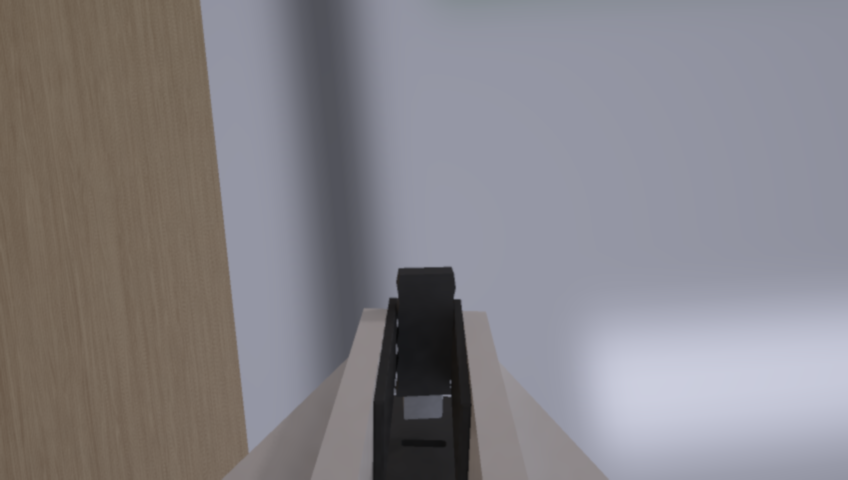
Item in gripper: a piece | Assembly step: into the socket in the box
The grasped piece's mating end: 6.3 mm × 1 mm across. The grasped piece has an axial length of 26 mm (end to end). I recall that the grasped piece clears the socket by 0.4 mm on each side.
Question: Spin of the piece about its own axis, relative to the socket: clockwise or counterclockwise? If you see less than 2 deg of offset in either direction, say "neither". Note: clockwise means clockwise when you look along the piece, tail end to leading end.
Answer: counterclockwise

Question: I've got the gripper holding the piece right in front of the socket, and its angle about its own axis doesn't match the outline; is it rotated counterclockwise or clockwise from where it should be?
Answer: It's rotated 7.2° counterclockwise from where it should be.

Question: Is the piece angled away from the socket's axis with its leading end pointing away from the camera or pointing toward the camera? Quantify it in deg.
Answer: 0.2 deg away

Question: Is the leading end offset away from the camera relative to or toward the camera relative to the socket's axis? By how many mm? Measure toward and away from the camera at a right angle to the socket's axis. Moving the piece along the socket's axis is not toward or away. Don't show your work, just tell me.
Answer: 3.6 mm away

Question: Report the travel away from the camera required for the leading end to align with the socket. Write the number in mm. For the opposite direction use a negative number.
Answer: -3.6
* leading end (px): (422, 416)
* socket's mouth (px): (423, 443)
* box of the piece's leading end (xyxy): [402, 414, 442, 419]
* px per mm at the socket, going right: 6.3
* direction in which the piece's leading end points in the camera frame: [-0.02, 0.93, 0.36]
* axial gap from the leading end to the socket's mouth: 2.5 mm
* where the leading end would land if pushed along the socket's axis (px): (422, 429)
